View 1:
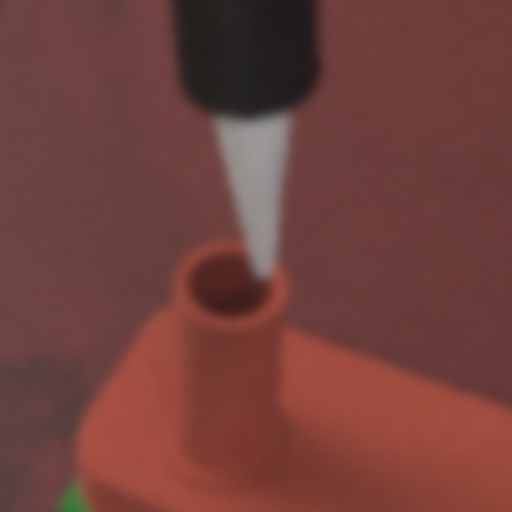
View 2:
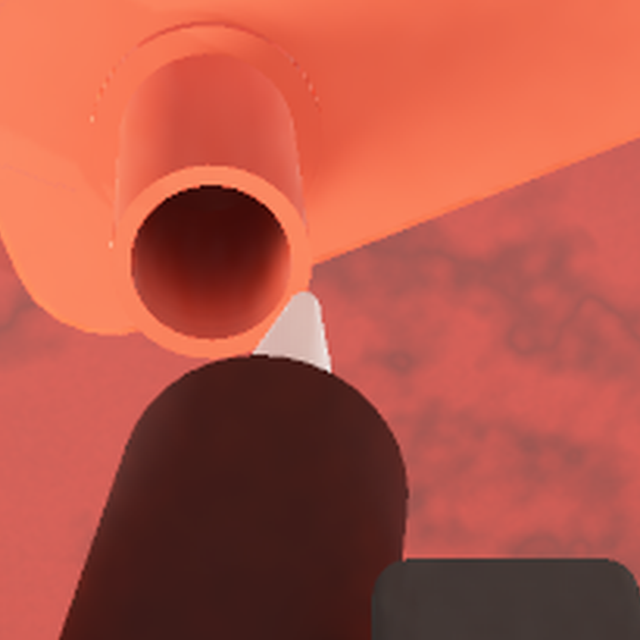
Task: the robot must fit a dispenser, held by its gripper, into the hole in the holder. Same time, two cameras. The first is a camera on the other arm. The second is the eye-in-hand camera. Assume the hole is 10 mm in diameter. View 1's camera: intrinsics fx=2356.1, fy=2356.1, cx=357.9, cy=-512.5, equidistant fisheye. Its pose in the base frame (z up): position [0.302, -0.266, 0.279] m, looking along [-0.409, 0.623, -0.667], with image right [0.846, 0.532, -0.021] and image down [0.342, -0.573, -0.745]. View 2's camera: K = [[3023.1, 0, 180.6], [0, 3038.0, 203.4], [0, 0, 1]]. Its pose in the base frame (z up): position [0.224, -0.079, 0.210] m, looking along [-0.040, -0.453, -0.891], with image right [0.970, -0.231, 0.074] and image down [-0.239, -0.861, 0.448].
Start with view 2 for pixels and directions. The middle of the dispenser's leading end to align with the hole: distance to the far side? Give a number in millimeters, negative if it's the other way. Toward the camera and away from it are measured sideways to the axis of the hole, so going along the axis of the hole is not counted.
-1
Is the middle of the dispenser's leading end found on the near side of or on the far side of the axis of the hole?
Far side
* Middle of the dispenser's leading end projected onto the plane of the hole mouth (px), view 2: (299, 266)
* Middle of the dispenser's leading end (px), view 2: (304, 306)
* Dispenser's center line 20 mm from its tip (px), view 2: (277, 426)
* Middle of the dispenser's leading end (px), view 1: (264, 270)
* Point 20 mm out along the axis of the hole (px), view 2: (214, 371)
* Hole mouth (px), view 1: (230, 284)
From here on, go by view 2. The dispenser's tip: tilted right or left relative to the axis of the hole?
Right
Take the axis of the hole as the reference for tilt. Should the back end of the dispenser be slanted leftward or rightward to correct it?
It should be slanted rightward.
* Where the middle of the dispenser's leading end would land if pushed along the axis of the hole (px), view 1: (262, 314)
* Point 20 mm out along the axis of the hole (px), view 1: (234, 167)
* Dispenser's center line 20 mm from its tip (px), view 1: (254, 138)
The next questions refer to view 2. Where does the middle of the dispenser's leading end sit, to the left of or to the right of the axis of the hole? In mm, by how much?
5 mm right
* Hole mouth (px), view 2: (211, 262)
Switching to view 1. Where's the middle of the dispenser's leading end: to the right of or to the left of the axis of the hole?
Right
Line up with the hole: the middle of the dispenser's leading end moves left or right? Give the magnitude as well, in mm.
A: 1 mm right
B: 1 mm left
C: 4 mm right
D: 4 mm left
D
